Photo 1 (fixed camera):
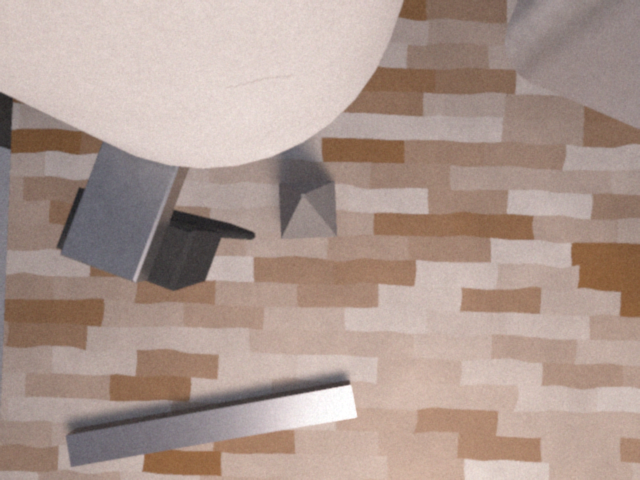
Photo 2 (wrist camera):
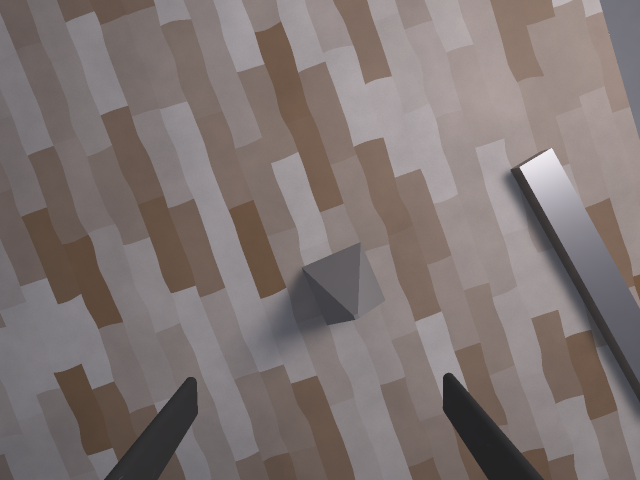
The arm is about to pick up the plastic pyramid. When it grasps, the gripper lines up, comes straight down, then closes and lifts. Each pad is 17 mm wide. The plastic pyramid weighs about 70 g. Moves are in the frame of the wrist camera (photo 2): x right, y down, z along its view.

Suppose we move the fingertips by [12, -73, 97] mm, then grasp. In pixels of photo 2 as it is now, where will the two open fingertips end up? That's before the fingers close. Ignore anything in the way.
[265, 227] and [410, 225]

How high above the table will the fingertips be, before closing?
27 mm

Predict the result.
The fingers miss it, and close on air.
